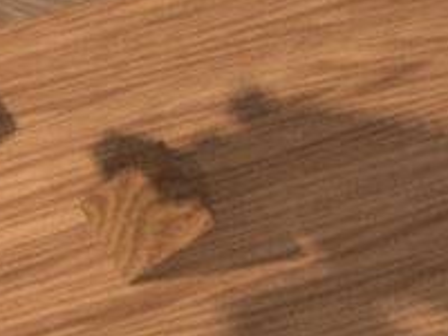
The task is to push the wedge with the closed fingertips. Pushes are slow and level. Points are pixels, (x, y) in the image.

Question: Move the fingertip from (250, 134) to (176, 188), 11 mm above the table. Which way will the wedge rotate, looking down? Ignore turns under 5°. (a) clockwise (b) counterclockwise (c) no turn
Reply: c
